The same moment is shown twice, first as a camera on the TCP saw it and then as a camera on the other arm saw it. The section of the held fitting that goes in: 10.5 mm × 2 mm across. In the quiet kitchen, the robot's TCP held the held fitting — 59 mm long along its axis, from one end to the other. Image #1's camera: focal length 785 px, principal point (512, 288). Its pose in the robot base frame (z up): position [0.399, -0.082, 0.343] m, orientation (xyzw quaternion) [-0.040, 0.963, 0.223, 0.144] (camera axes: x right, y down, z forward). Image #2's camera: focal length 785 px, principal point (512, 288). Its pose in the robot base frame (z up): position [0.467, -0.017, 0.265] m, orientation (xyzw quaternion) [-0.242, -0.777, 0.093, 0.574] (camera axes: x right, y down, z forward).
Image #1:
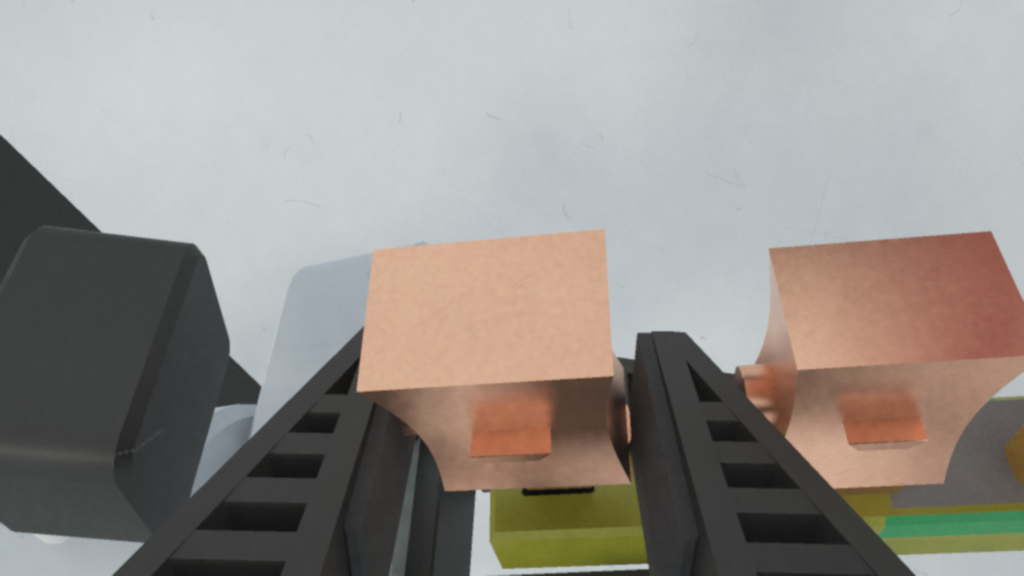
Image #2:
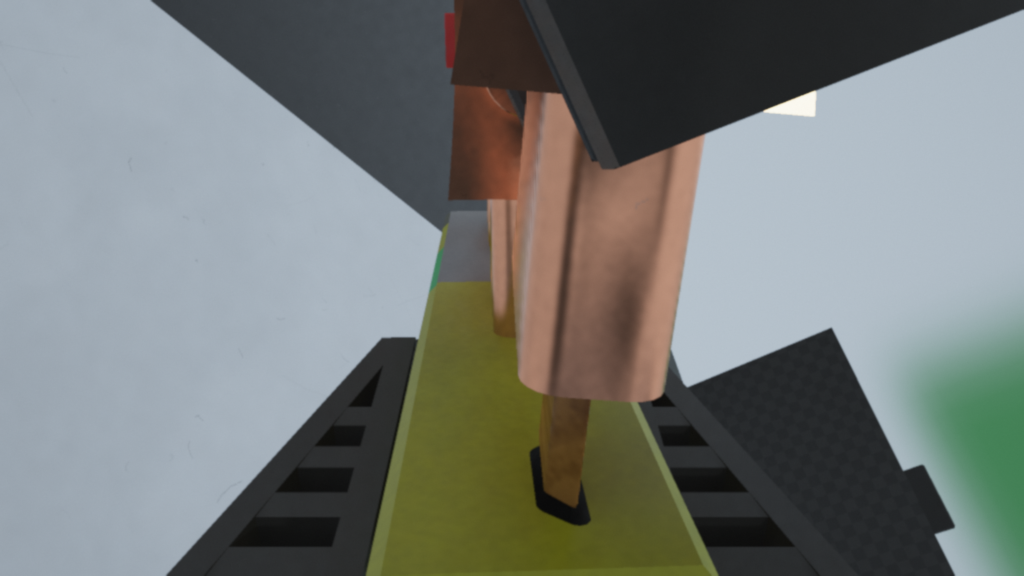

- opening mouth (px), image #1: (557, 485)
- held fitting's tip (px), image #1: (559, 482)
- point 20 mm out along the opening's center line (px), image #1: (545, 431)
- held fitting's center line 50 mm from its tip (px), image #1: (501, 347)
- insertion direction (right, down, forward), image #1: [0.13, 0.58, 0.80]
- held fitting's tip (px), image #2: (555, 464)
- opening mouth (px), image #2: (556, 476)
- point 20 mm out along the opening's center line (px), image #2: (558, 181)
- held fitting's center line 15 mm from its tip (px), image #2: (580, 251)
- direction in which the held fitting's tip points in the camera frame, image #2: [-0.09, 0.95, 0.31]
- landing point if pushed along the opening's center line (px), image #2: (555, 474)
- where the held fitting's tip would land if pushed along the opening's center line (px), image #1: (559, 484)
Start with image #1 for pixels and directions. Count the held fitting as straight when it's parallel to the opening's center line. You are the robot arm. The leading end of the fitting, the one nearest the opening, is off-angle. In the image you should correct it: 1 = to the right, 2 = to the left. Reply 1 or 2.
2
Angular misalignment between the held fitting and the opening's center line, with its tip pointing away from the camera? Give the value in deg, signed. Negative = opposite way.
5
